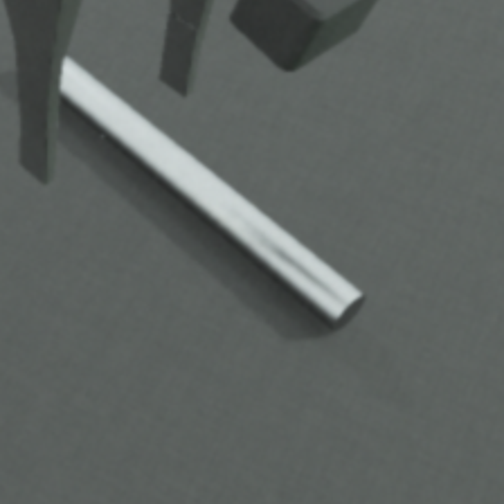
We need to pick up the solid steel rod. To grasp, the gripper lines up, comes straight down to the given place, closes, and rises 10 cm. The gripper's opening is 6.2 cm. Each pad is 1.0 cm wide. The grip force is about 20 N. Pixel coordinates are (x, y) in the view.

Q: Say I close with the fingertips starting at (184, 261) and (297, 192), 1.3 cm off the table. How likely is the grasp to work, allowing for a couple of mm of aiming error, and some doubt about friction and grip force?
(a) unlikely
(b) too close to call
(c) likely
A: b
